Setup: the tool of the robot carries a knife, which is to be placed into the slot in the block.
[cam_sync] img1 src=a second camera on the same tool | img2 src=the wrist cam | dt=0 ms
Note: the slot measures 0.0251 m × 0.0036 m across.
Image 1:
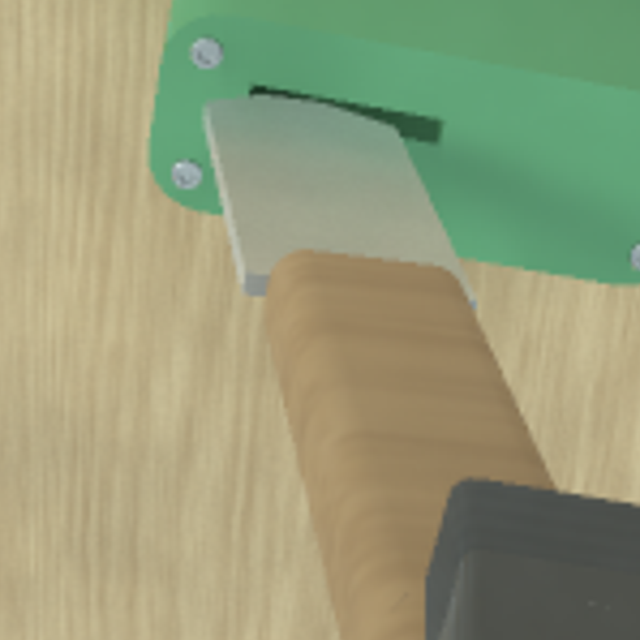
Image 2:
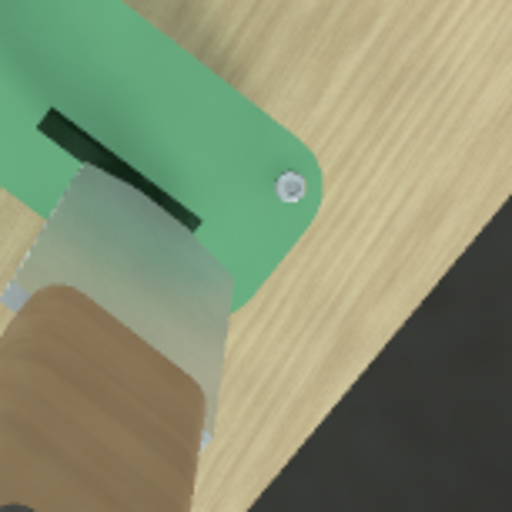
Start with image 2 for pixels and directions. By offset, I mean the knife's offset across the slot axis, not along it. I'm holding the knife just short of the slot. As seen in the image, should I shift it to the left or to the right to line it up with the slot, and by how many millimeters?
To the left, 5 mm
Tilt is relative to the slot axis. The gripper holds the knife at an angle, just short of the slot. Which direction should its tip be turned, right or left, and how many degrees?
Left, 11 degrees
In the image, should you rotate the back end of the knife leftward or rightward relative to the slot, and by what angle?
Rightward, 11°
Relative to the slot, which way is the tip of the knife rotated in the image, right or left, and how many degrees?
Right, 11 degrees
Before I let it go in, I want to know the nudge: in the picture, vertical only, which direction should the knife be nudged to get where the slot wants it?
Up
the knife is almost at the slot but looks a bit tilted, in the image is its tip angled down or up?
its tip is angled up.
